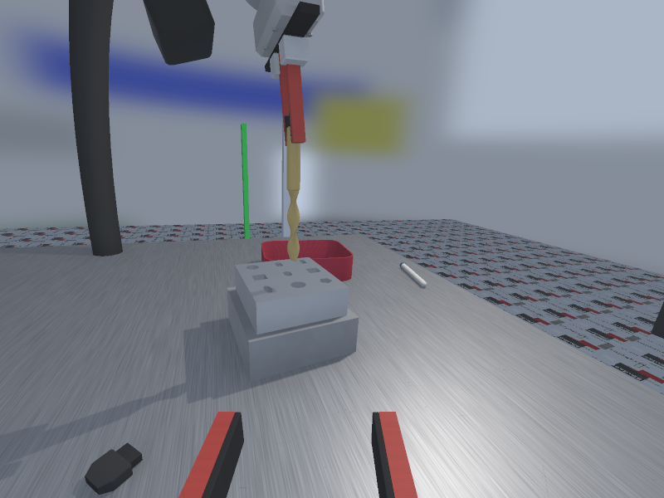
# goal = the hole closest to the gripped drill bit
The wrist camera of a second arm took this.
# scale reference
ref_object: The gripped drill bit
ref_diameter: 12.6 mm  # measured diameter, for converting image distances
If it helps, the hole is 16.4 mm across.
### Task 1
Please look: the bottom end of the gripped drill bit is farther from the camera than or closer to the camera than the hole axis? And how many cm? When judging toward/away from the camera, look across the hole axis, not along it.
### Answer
Can't tell exactly from this view: somewhere between 0.30 cm closer and 0.80 cm farther. A closer look or another angle would help.
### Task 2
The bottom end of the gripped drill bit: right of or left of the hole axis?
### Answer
Left
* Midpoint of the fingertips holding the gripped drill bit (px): (295, 143)
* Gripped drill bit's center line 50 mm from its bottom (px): (293, 210)
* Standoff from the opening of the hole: 2.87 cm
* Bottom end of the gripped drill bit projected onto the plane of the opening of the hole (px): (292, 285)
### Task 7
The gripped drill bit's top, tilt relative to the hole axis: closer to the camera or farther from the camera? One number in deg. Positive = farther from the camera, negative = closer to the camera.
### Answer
1
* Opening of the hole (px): (298, 284)
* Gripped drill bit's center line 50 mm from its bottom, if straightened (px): (294, 211)
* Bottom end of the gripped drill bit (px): (293, 259)
